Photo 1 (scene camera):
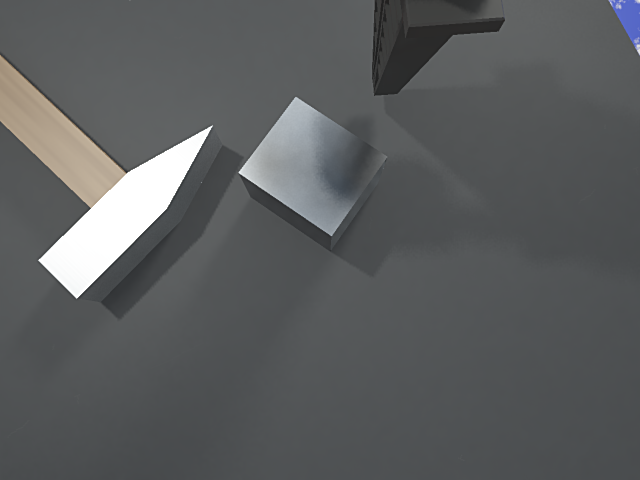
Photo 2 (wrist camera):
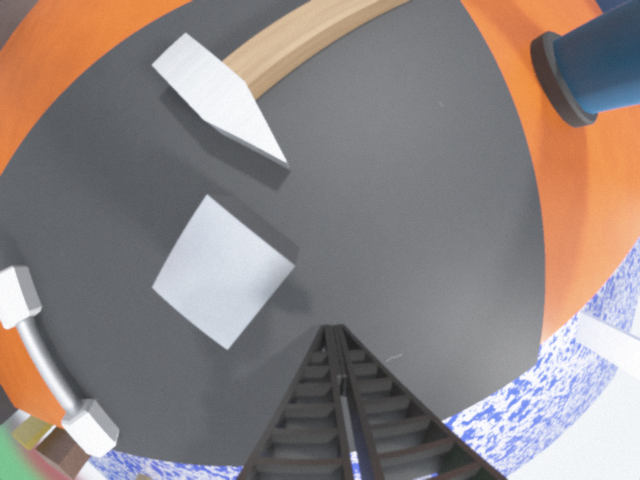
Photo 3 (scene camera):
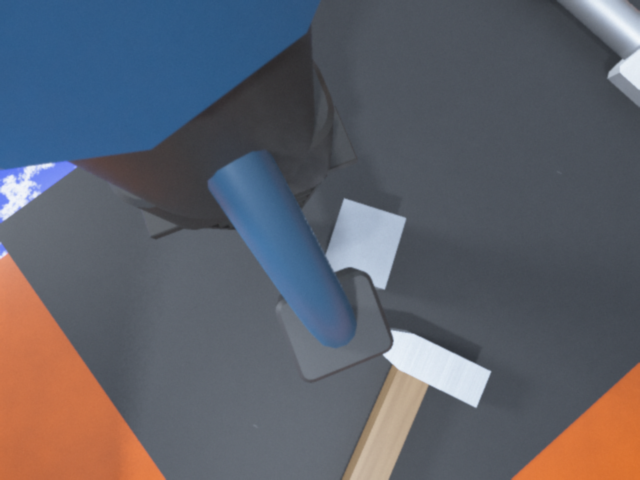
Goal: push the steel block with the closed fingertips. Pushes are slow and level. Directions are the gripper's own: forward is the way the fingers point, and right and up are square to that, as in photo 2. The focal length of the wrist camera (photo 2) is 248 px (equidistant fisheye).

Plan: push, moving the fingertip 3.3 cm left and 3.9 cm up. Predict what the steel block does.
It slides, and turns counterclockwise by about 20° (seen from above).

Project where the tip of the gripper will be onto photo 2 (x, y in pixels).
[260, 259]

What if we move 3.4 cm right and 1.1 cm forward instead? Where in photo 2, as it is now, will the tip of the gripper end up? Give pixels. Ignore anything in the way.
[390, 320]

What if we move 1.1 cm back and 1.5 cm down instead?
[334, 371]

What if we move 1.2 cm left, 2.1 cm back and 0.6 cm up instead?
[307, 347]

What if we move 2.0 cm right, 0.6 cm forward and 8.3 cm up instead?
[373, 162]
